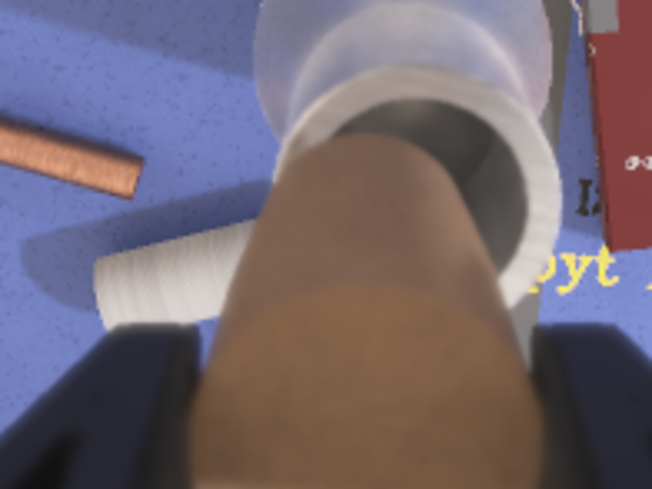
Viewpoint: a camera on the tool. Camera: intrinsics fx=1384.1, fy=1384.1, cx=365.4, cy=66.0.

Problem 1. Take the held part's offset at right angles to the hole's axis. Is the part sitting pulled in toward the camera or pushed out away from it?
Pulled in toward the camera, 1.8 mm.
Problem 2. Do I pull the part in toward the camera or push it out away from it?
Push it out away from the camera, 1.8 mm.
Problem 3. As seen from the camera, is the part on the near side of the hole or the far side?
near
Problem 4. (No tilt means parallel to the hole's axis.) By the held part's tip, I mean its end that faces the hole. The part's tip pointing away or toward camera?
toward
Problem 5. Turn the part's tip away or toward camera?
away
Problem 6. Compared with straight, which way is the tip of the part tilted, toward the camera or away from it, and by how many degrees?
Toward the camera, 4°
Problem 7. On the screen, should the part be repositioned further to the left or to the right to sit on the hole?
It should be repositioned further to the right.
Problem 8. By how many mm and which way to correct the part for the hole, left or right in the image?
5.0 mm right
